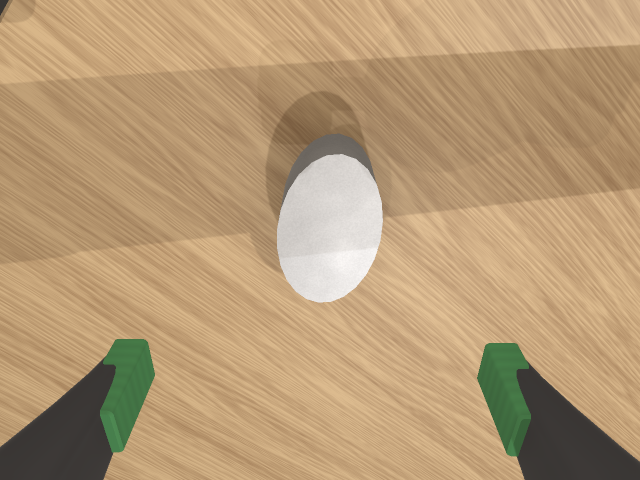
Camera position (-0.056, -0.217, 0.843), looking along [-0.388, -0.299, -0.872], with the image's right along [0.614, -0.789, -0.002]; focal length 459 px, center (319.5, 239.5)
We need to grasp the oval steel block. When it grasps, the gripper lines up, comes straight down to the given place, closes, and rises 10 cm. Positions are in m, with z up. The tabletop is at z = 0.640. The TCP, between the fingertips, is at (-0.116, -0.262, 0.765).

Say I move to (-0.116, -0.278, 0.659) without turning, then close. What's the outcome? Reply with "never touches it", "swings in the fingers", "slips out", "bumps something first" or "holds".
holds

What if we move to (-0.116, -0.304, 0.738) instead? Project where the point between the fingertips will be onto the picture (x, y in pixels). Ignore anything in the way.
(424, 358)

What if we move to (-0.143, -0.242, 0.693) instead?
(231, 240)

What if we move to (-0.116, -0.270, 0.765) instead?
(341, 373)

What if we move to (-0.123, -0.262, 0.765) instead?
(296, 378)
